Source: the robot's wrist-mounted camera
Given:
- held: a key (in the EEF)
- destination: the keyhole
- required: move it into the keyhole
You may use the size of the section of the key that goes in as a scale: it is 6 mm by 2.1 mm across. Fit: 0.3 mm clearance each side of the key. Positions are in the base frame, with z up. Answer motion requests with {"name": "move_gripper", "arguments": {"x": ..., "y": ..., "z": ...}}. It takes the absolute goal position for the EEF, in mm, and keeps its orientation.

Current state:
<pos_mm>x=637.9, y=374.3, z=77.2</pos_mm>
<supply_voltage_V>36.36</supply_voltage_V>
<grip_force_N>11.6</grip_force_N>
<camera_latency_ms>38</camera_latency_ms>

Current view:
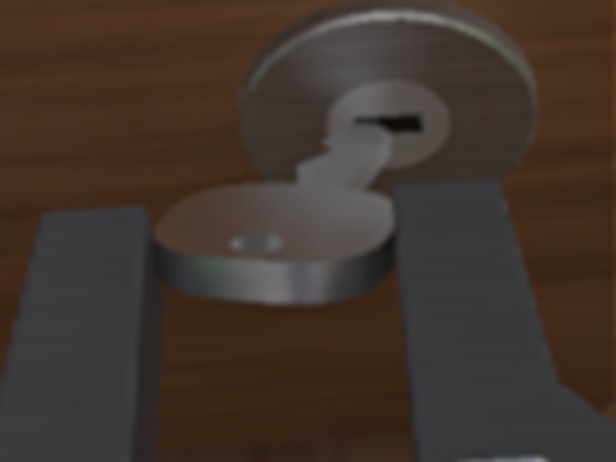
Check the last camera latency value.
38 ms
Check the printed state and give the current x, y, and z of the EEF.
x=637.9, y=374.3, z=77.2
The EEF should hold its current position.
{"name": "move_gripper", "arguments": {"x": 637.9, "y": 374.3, "z": 77.2}}
